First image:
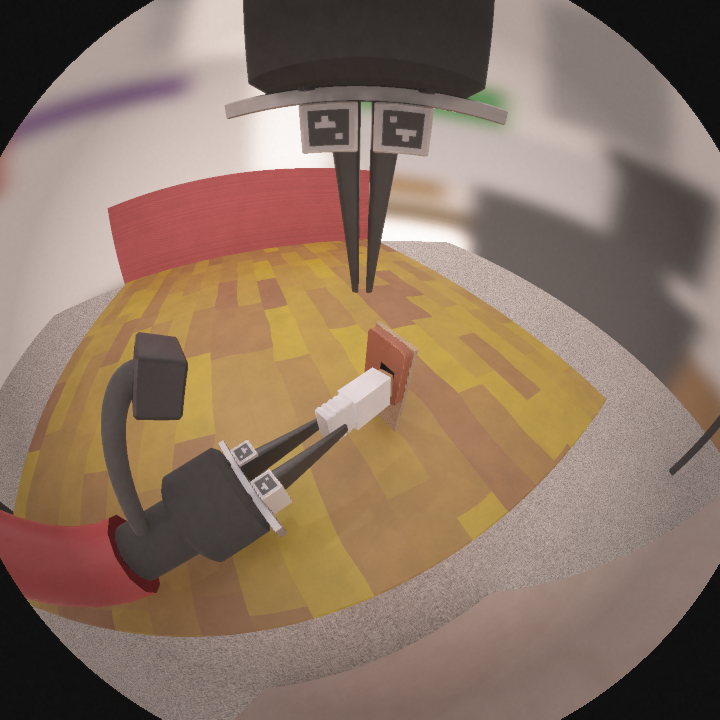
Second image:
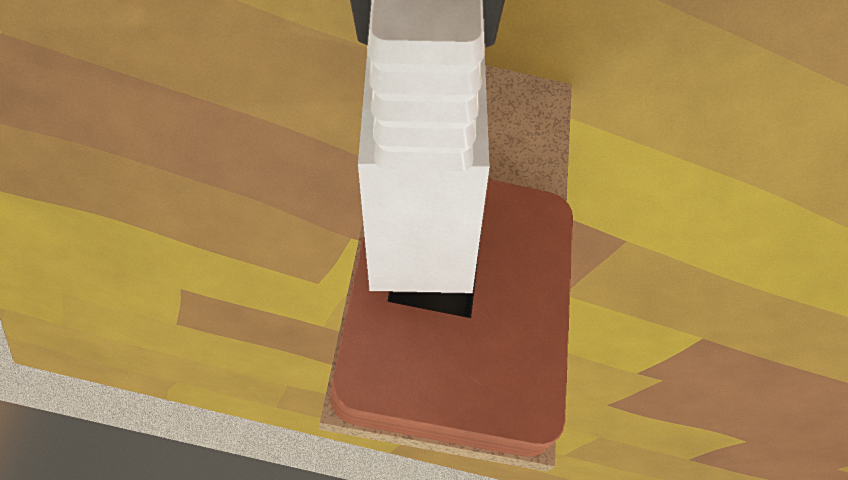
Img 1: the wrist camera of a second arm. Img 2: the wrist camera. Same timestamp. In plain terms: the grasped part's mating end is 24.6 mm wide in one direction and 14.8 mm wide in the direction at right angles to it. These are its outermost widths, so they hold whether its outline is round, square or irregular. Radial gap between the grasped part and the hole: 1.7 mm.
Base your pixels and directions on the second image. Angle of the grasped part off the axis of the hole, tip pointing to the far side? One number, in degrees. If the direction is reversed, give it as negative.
-1
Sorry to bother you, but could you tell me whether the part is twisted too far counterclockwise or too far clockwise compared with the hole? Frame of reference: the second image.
Counterclockwise
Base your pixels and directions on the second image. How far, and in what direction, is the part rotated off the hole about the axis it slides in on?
7 degrees counterclockwise
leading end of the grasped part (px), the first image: [386, 382]
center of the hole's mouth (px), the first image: [385, 378]
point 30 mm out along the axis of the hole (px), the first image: [359, 391]
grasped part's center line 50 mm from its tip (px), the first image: [346, 411]
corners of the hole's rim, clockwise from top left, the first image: [381, 361], [394, 373], [389, 395], [378, 383]
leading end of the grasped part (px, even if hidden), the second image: [421, 247]
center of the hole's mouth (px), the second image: [437, 254]
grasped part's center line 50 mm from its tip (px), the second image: [425, 88]
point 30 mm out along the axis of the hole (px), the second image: [465, 180]
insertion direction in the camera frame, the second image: [-0.17, 0.50, 0.85]
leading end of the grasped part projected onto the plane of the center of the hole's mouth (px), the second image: [420, 251]
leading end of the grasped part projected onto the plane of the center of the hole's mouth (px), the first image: [388, 381]
